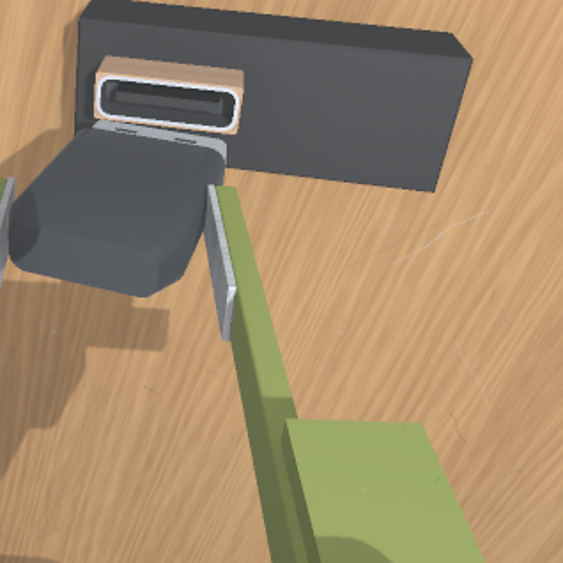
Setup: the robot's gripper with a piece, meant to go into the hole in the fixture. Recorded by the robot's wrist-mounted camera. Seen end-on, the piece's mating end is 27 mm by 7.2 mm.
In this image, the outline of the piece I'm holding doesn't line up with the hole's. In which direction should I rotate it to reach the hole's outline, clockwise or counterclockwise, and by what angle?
Clockwise, 1.5°.
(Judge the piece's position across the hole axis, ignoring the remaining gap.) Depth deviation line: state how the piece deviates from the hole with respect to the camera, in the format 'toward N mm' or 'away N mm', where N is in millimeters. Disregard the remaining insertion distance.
away 4.9 mm
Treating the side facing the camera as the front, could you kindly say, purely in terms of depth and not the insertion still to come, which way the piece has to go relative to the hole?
Toward the front
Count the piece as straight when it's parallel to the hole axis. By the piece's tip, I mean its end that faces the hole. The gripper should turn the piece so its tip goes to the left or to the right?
So the tip goes to the left.
